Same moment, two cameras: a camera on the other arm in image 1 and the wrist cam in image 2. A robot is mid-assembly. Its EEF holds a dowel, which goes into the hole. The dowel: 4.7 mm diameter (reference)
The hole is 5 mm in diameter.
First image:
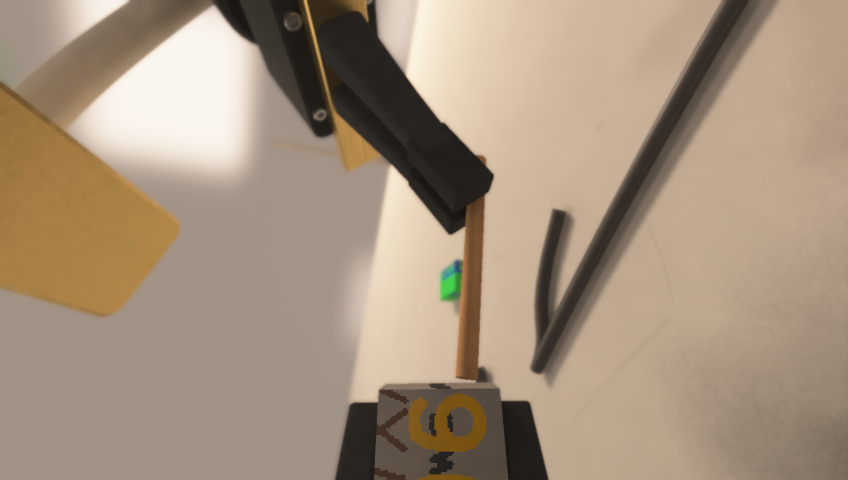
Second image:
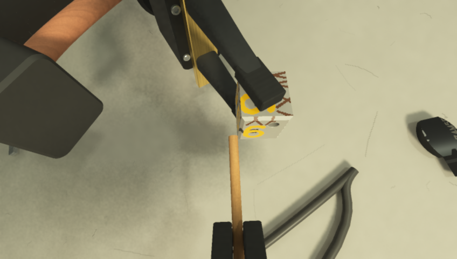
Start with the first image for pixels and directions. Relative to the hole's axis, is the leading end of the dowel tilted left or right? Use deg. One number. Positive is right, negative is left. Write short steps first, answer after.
Leading end at [466, 378]
30 mm back along its center line: [473, 249]
If it were straight, that would be at [459, 248]
The difference has a component of 13.8 px right
At about 4.06 px/mm, that's 13.8 / 4.06 = 3.4 mm
Its rear end leans asin(3.4 / 30) = 7° that way, so its leading end points left
Answer: -7
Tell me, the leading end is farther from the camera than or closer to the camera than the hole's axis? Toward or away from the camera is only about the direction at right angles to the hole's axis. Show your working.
The first image: leading end at [466, 378], hole at [413, 389]
The second image: leading end at [233, 136], hole at [273, 125]
Let g be the gap along the axis, d the offset away from the first image's camera, and s the offset to the right in the first image
s ≈ 12.1 mm
In the first image it looks 2.1 mm out along the axis: 1.0 g - 0.09 d + 0.01 s = 2.1
In the second image it looks -20.5 mm across the axis (right is positive): 0.96 d - 0.28 s = -20.5
Solving: g = 0.4 mm, d = -17.8 mm
Answer: Closer
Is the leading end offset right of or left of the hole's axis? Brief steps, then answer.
Leading end at [466, 378], hole at [413, 389]
Gap along the axis ≈ 0.4 mm
Pushed straight in, it lands at [466, 380]
Its miss has a component of 52.7 px right
Scale that way ≈ 4.35 px/mm
Offset = 52.7 / 4.35 = 12.1 mm
Answer: Right
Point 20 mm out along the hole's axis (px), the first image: [414, 311]
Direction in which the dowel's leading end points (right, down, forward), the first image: [-0.11, 0.88, -0.47]
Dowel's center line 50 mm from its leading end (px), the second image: [238, 248]
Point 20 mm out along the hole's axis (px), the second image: [279, 169]
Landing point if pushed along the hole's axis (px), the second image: [233, 135]
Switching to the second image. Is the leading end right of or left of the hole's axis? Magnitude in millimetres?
Left, 19.6 mm
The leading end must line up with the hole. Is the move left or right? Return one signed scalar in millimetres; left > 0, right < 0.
-19.6
